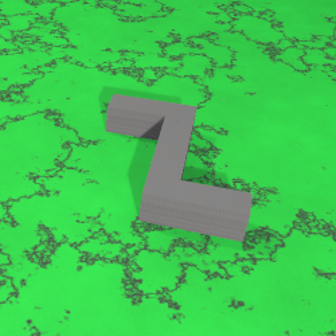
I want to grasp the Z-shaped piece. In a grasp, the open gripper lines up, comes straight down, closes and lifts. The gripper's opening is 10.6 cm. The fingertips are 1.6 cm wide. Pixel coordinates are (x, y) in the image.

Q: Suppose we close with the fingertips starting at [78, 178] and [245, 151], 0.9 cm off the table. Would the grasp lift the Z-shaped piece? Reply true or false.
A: true
